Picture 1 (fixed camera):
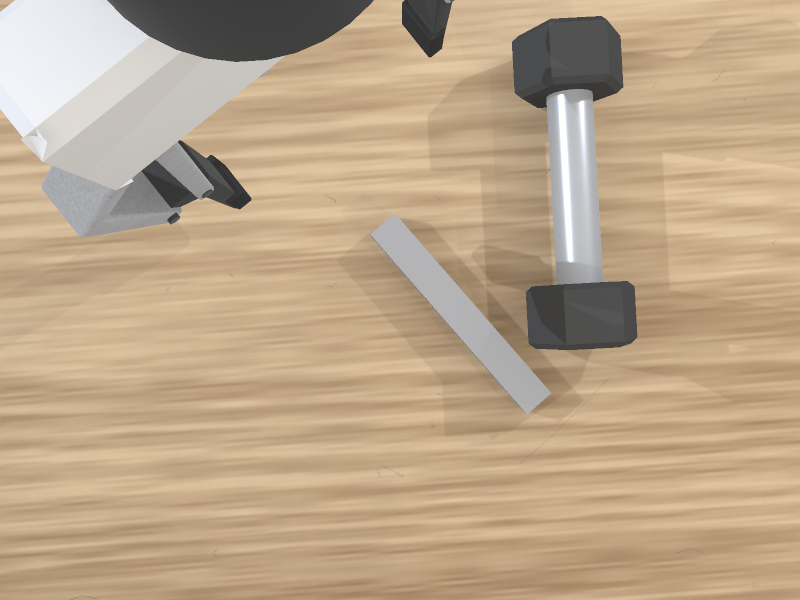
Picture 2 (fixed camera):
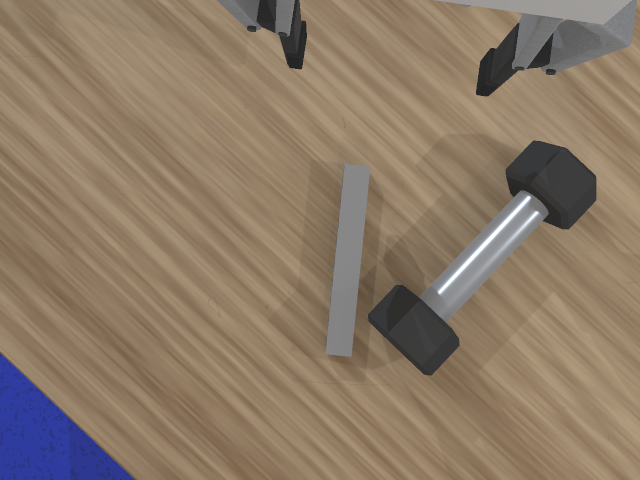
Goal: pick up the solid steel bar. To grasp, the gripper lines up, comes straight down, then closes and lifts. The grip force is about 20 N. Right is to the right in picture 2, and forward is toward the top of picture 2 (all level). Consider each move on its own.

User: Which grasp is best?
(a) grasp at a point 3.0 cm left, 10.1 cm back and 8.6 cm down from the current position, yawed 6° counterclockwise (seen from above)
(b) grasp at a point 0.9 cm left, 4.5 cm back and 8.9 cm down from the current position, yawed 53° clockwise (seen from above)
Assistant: (a)
